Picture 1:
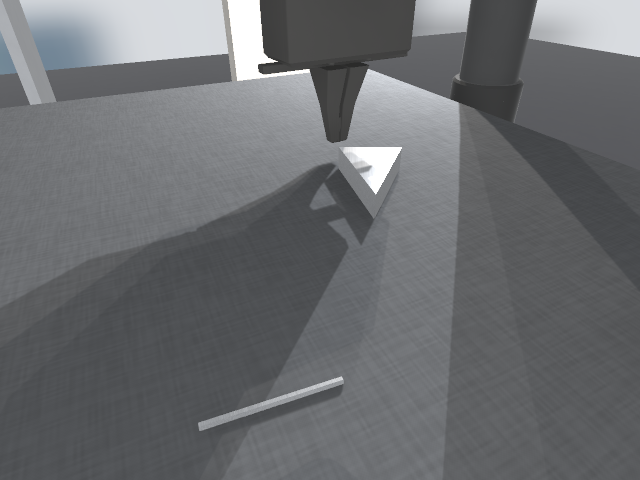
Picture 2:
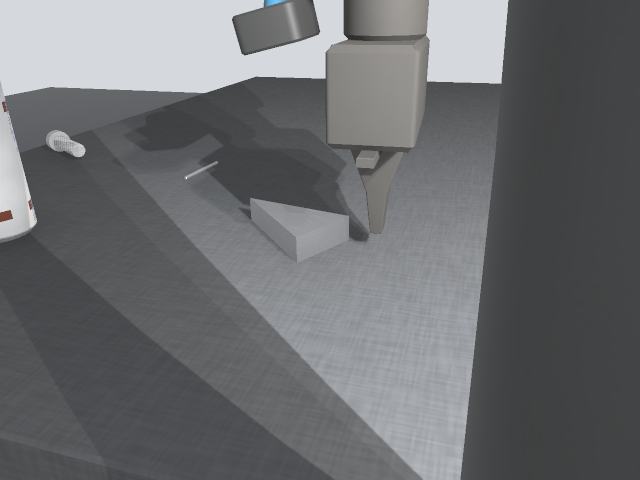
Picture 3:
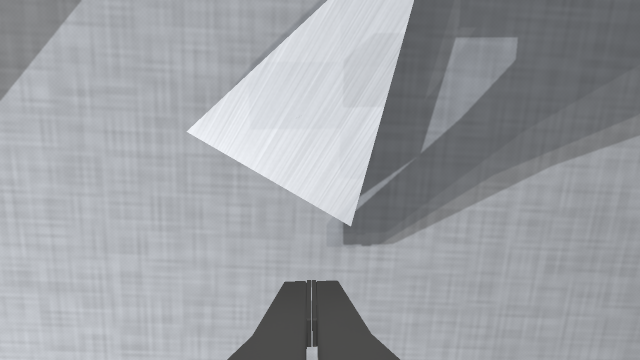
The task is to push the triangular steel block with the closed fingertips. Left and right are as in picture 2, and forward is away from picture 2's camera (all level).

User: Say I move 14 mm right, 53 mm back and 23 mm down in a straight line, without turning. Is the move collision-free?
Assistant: No
